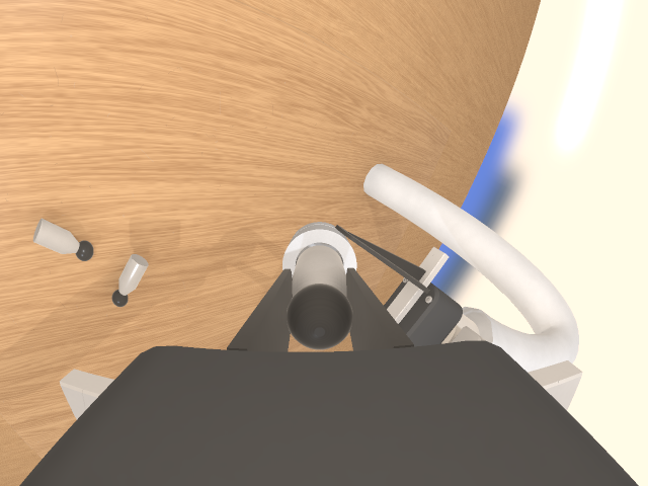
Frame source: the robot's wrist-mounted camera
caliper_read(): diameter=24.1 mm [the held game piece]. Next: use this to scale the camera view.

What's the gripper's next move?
It's lined up and straight, so slide it straight in.
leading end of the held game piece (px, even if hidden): (319, 268)
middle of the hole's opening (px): (319, 266)
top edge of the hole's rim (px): (319, 242)
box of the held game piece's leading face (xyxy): [297, 246, 341, 289]
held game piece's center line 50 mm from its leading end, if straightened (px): (320, 305)
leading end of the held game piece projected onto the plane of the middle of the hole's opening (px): (319, 266)
